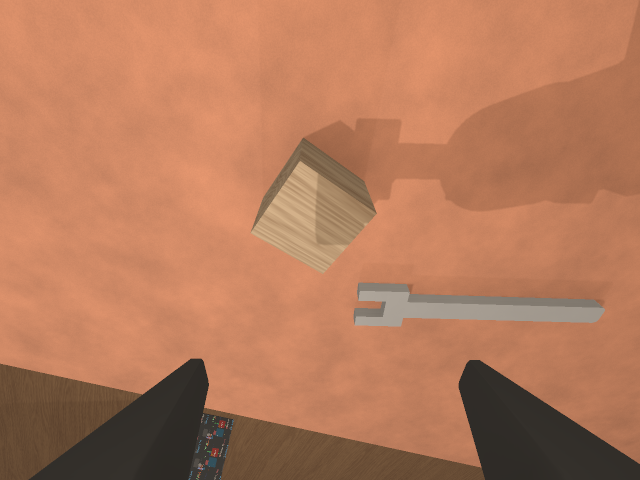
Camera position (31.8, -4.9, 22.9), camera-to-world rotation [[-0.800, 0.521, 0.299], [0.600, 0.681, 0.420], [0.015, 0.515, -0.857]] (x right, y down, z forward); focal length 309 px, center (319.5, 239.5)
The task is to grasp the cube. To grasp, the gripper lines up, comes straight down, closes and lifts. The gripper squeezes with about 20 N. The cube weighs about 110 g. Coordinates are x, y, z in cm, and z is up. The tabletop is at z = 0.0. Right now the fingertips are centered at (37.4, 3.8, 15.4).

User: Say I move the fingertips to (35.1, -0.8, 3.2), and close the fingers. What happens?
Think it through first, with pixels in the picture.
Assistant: Open fingertips: (234, 148) and (389, 152)
Their height above the table: 3.2 cm
Way in: clear.
The fingers overlap it by 2.5 cm from their tips.
They meet a corner or a slope.
That's too steep for friction to hold.
Answer: It slips out as the fingers close.
